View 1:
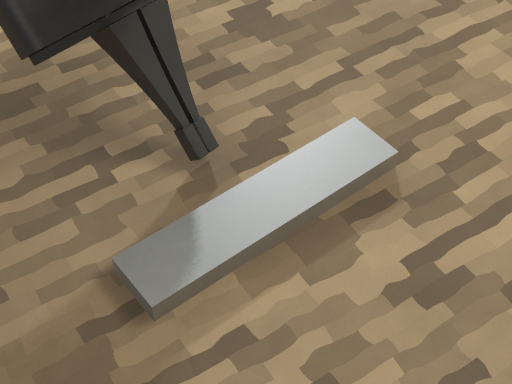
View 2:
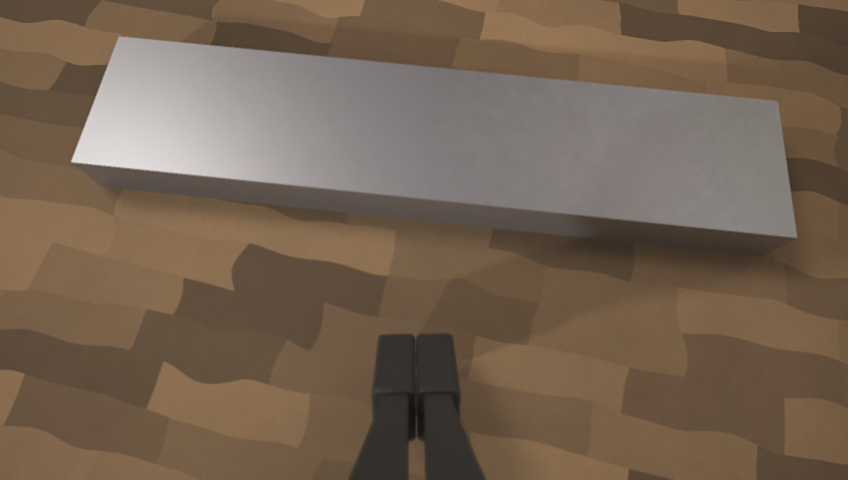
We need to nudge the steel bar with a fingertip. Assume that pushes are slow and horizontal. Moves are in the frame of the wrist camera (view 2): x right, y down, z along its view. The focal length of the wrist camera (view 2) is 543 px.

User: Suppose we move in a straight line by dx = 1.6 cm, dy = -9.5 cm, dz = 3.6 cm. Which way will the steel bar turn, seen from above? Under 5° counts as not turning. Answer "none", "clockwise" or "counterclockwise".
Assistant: counterclockwise

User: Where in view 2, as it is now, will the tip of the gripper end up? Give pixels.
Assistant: (471, 13)
